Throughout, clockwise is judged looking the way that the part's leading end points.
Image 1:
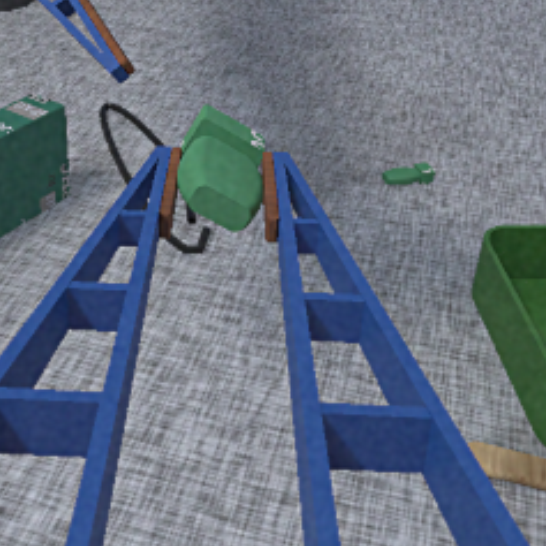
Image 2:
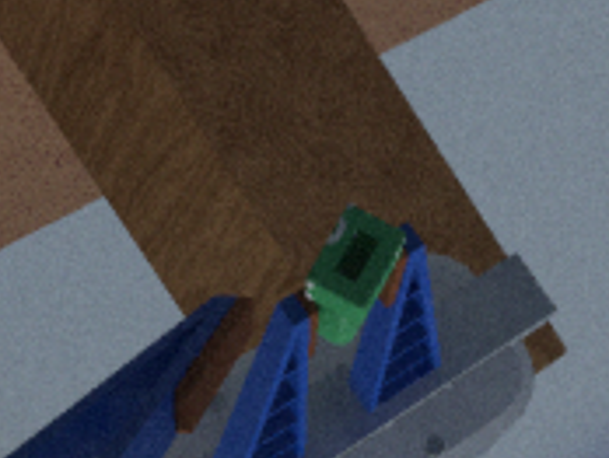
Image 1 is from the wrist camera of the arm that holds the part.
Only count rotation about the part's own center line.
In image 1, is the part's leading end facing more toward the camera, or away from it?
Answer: Away
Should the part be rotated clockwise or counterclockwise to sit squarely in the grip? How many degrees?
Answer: Counterclockwise, 28 degrees
